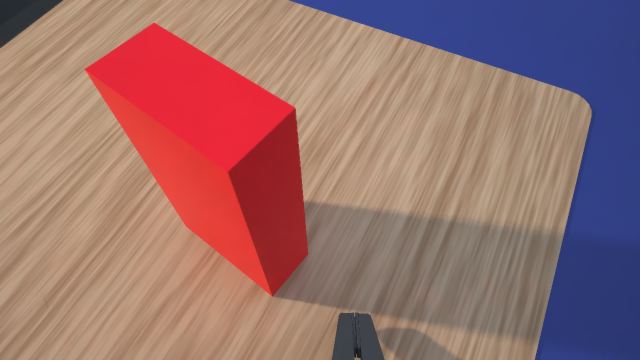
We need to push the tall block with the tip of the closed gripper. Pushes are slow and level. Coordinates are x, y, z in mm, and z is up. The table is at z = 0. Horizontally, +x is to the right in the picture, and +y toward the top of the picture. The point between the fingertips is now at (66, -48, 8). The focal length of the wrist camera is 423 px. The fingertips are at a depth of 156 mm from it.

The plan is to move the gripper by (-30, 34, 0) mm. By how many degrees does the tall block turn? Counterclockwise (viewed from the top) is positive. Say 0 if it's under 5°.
10
